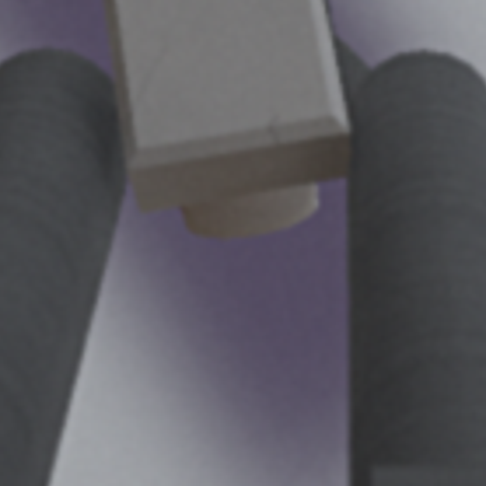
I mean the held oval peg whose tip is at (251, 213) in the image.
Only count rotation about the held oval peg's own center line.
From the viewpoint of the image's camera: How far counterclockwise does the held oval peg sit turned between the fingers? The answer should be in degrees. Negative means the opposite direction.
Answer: 10

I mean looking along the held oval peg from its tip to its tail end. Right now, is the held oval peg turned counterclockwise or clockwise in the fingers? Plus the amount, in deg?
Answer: 10 degrees clockwise

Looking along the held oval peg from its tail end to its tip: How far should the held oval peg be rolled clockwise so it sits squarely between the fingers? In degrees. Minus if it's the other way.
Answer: 10
